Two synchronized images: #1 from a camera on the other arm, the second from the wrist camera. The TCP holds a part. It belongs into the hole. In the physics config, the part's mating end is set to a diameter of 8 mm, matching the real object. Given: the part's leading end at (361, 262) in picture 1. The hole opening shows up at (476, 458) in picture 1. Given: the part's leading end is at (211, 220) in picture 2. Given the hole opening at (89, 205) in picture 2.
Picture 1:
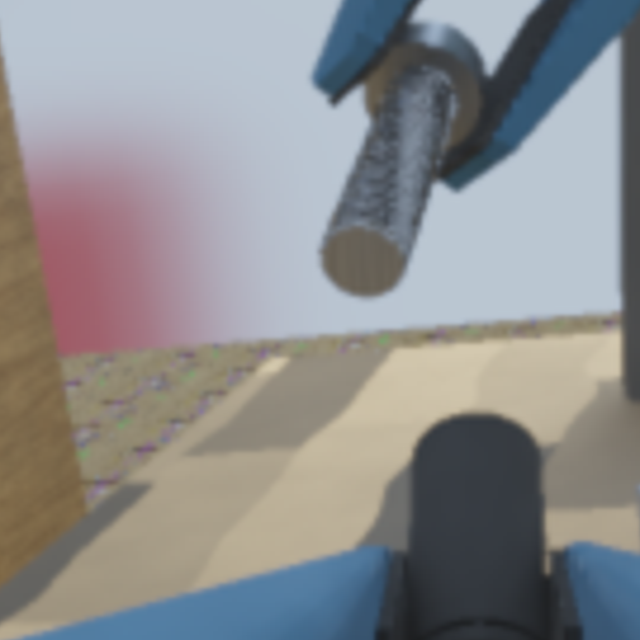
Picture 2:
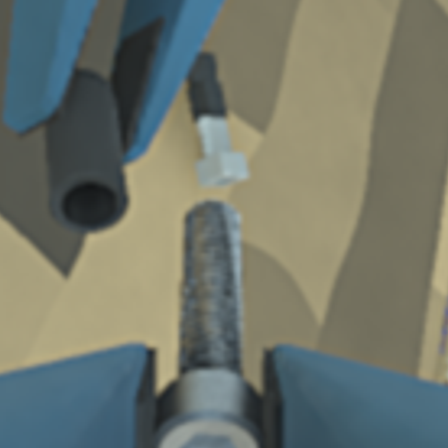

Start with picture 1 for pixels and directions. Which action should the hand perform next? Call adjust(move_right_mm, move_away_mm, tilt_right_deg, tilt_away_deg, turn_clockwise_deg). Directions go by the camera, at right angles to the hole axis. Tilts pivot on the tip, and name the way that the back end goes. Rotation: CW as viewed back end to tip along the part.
adjust(10.5, 12.9, -8, -4, 0)
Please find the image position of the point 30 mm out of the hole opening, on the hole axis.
(473, 266)
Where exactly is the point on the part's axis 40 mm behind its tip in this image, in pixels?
(428, 76)
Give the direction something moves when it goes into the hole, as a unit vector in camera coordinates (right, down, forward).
[0.04, 0.62, -0.78]
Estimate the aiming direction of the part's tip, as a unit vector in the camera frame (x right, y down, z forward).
[-0.09, 0.56, -0.83]
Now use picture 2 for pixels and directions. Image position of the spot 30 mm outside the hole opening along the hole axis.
(106, 354)
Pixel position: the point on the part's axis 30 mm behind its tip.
(209, 379)
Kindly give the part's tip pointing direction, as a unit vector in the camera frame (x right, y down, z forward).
[-0.02, -0.64, 0.77]
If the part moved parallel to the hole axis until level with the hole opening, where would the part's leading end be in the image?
(200, 171)
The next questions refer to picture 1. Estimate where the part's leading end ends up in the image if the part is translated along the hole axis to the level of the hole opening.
(356, 337)
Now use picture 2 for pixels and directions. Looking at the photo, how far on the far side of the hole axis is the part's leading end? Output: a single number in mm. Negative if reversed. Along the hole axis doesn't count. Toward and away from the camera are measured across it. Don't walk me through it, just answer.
-3
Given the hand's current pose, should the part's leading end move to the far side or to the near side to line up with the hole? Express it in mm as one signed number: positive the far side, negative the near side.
3
